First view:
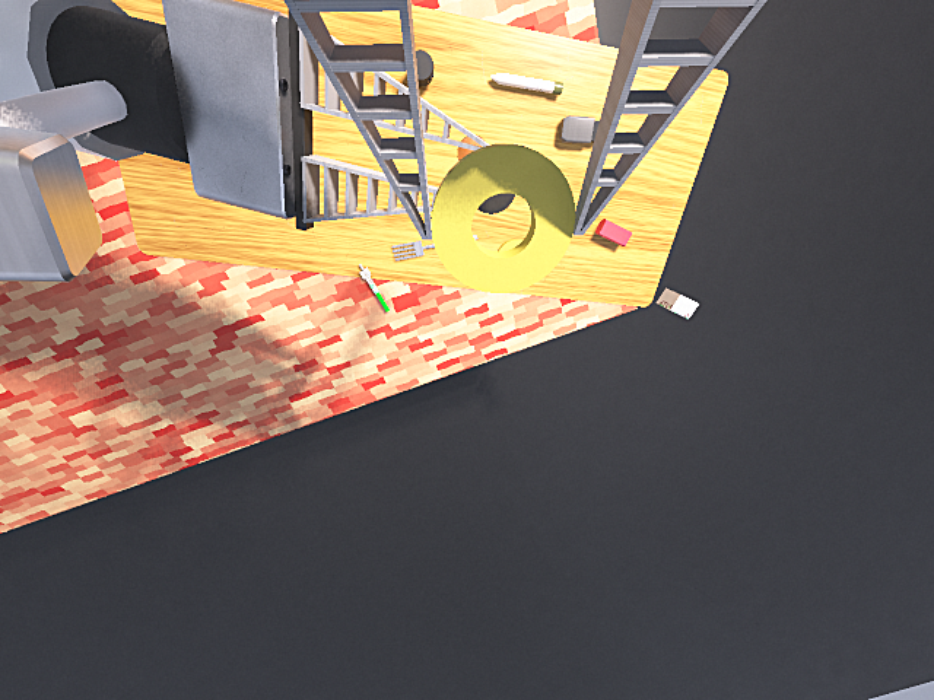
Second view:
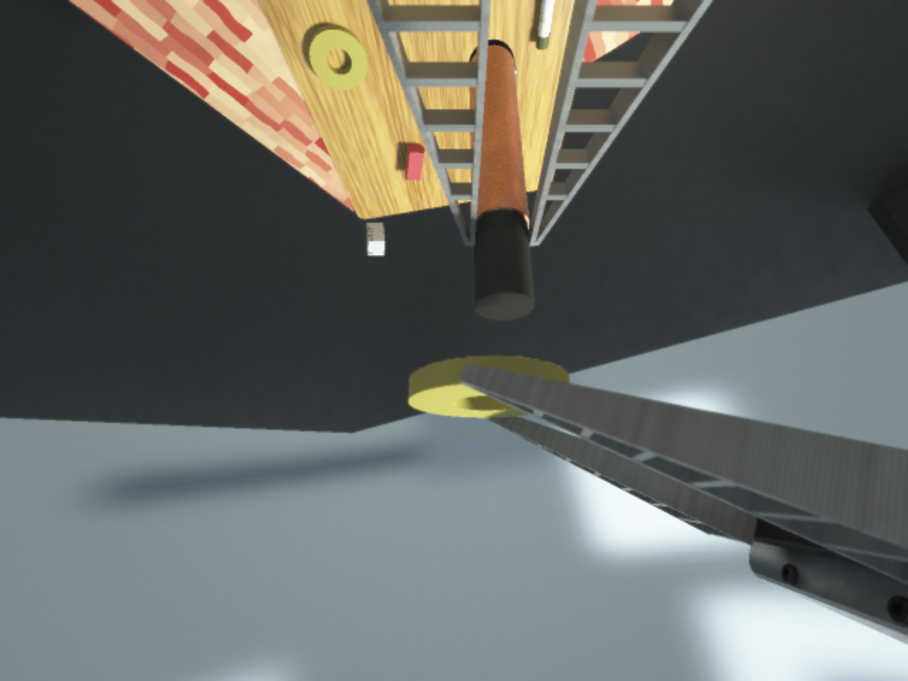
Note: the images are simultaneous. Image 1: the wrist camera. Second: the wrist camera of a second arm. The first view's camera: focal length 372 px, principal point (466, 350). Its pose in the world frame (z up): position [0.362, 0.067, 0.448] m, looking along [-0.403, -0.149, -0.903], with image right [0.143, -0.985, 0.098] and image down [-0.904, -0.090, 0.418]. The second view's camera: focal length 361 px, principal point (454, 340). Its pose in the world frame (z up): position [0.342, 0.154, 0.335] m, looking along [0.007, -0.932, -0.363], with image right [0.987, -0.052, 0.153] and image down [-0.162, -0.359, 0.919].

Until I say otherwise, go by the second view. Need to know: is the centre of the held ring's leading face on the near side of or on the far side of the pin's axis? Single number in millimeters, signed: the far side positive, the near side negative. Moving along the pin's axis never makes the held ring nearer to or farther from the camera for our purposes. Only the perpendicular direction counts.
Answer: 1.3
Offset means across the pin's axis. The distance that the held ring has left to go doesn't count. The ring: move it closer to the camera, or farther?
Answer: Closer
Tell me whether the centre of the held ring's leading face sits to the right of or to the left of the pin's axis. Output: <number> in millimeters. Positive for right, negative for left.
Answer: -6.7
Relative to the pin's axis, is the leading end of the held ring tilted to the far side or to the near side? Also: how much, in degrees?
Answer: 0.9 deg to the near side
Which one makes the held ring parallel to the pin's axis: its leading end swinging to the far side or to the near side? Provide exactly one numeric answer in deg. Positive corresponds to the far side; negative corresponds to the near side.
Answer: 0.9
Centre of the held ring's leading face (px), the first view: (500, 221)
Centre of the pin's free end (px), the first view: (492, 188)
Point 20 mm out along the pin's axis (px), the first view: (497, 198)
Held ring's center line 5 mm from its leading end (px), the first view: (502, 225)
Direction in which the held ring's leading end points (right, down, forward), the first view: [-0.06, -0.55, 0.83]
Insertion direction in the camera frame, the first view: [-0.05, -0.55, 0.83]
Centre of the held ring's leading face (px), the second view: (487, 381)
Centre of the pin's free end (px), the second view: (504, 307)
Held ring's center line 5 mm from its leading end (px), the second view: (488, 396)
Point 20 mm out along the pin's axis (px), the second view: (507, 361)
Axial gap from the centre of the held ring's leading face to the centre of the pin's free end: 26.0 mm
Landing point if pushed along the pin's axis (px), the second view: (485, 310)
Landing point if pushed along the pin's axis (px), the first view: (493, 205)
